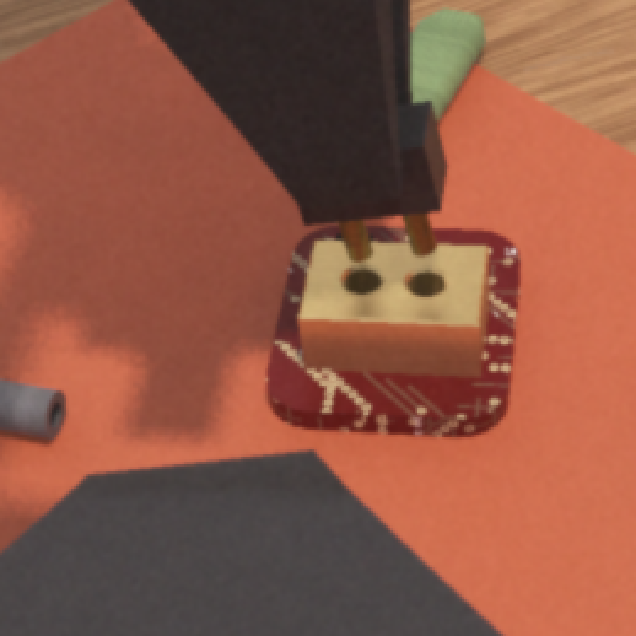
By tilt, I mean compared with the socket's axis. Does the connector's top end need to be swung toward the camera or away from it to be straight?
The top end needs to be swung toward the camera.
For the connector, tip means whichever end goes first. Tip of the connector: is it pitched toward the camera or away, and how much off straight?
Toward, 3°
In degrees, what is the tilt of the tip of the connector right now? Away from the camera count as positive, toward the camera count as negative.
-3°
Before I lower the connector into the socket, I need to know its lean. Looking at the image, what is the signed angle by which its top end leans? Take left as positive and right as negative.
9°
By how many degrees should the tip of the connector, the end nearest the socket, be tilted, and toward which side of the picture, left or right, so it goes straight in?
9° to the left
